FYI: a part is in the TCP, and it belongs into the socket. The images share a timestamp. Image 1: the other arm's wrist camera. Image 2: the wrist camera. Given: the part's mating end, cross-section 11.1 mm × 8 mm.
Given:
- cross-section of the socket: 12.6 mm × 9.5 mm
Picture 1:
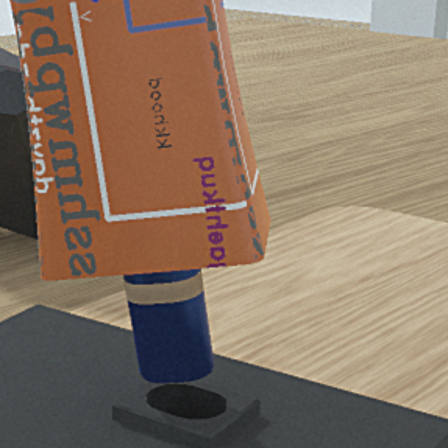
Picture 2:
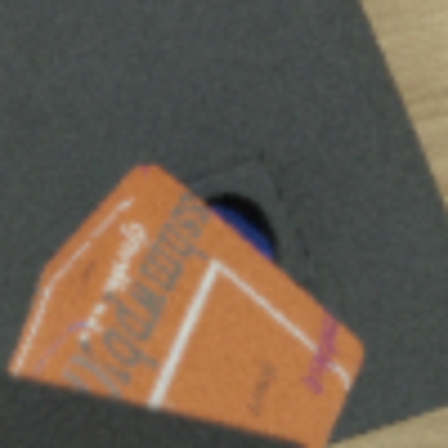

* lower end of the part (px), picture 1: [177, 370]
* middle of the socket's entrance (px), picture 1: [186, 401]
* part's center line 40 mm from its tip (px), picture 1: [134, 102]
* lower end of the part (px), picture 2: [228, 247]
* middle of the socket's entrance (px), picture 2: [234, 240]
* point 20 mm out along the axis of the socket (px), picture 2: [232, 322]
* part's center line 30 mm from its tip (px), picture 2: [182, 363]
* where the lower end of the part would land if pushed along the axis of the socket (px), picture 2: [228, 230]
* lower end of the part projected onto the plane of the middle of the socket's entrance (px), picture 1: [177, 398]
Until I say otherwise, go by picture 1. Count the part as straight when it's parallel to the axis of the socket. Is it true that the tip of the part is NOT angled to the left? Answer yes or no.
yes
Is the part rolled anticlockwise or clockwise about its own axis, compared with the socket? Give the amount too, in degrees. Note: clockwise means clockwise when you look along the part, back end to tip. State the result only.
anticlockwise, 25°
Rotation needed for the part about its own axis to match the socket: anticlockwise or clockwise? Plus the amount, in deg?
clockwise, 25°
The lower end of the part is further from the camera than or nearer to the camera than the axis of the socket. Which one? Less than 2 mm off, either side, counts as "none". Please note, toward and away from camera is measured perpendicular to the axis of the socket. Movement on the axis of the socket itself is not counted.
none
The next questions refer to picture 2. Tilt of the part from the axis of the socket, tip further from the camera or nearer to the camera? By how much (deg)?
further, 4°
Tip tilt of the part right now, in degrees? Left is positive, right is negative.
-8°
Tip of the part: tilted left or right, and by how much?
Right by 8°
